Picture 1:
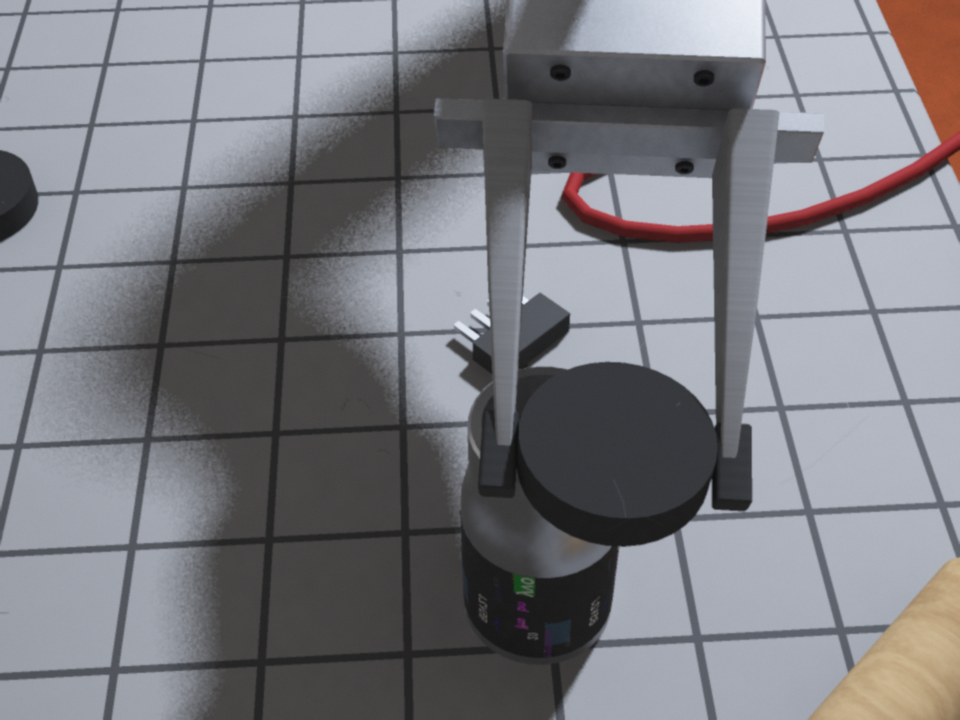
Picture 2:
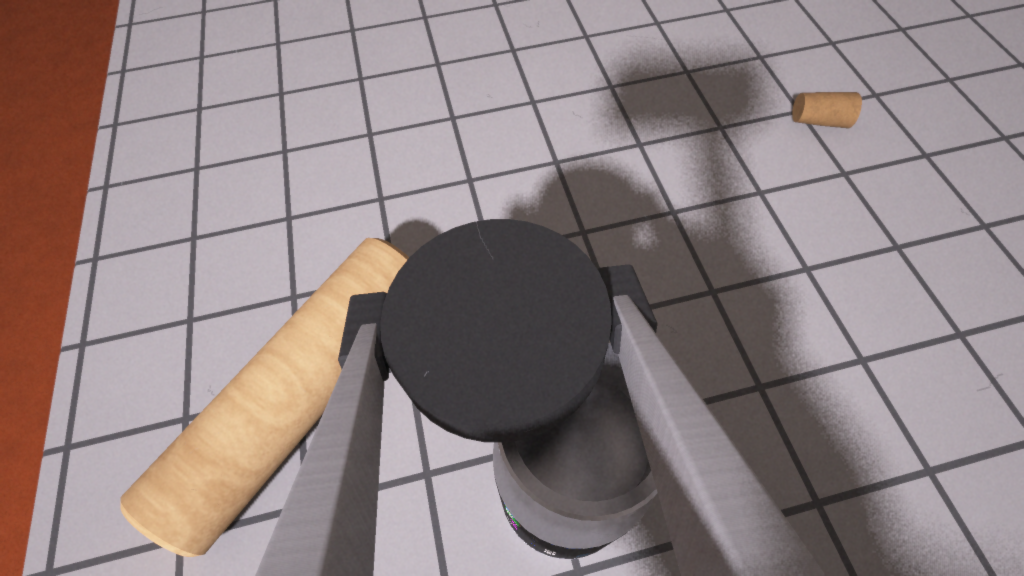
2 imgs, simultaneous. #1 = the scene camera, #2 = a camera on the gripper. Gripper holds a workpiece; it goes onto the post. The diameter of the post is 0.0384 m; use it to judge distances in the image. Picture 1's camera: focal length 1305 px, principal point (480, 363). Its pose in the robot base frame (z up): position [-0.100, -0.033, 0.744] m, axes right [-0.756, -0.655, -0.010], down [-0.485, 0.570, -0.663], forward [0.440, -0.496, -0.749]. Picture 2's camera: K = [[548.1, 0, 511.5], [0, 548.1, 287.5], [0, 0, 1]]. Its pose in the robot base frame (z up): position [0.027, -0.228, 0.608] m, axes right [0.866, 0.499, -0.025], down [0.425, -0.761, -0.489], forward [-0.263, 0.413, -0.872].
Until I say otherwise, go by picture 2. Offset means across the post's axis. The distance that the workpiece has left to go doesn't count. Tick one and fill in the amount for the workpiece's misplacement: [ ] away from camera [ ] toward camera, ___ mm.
Away from camera, 14 mm
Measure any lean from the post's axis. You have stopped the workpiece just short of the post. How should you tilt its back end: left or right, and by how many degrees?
Right, 1.9°
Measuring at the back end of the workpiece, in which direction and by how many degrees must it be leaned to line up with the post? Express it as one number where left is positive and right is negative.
-1.9°
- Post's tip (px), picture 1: (545, 422)
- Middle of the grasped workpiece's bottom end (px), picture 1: (612, 466)
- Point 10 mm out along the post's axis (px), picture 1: (546, 396)
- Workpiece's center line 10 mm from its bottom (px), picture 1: (617, 439)
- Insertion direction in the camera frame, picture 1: [0.01, 0.66, 0.75]
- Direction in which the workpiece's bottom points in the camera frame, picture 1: [-0.02, 0.66, 0.75]
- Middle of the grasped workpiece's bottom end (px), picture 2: (499, 336)
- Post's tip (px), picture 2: (587, 421)
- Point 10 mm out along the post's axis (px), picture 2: (592, 407)
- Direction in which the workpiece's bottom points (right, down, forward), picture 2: [0.06, 0.48, 0.87]
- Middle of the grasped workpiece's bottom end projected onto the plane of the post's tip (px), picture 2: (501, 350)
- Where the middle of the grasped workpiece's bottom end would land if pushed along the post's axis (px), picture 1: (610, 486)
